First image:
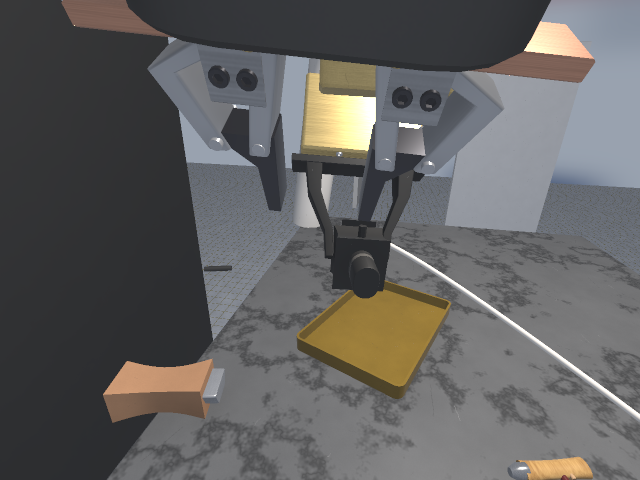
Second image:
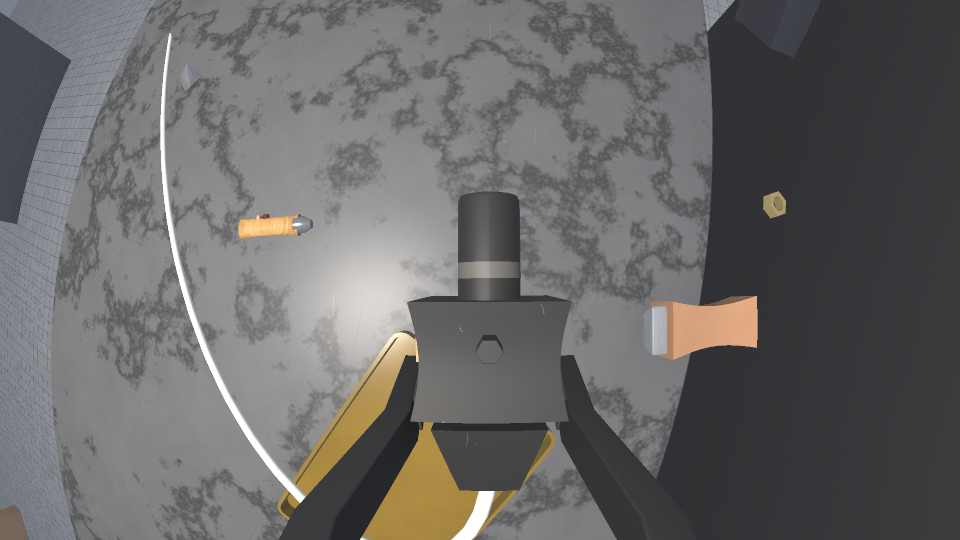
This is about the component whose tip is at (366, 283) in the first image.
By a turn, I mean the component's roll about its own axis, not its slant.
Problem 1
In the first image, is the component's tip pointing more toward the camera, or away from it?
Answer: toward
